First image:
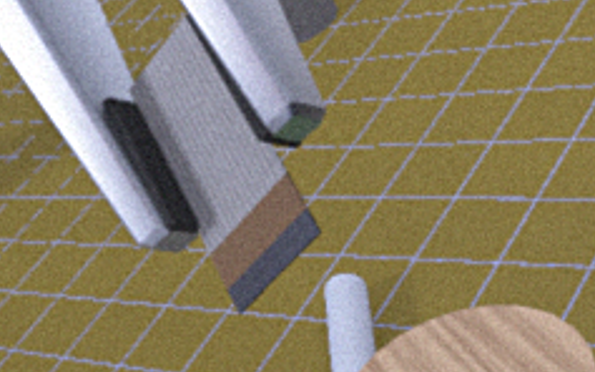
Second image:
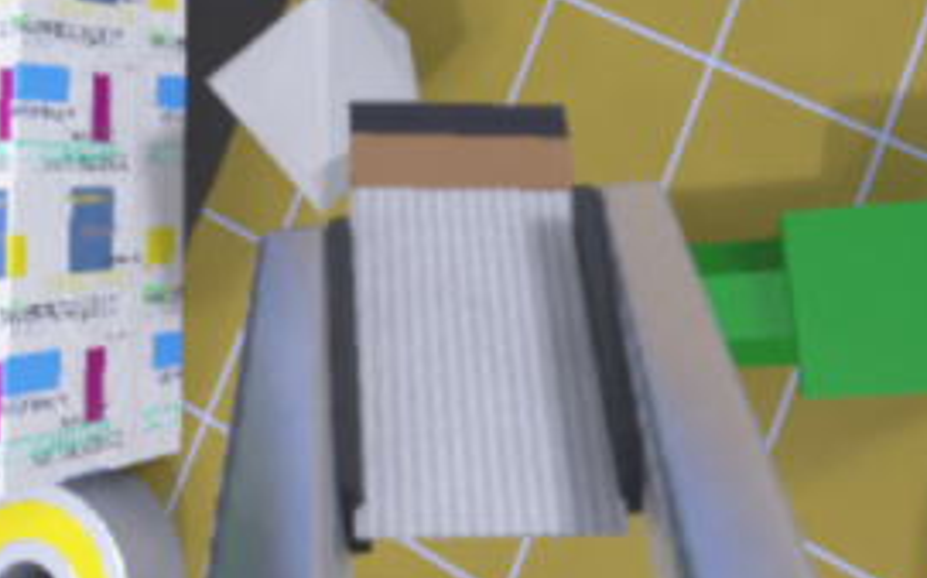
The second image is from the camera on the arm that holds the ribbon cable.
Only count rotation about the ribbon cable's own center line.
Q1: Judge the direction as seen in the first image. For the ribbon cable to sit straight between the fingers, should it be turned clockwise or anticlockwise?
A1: clockwise
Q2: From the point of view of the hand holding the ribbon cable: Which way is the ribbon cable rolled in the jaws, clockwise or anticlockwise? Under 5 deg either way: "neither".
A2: clockwise
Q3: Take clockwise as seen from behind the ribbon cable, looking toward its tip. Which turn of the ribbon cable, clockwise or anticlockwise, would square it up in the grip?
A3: anticlockwise
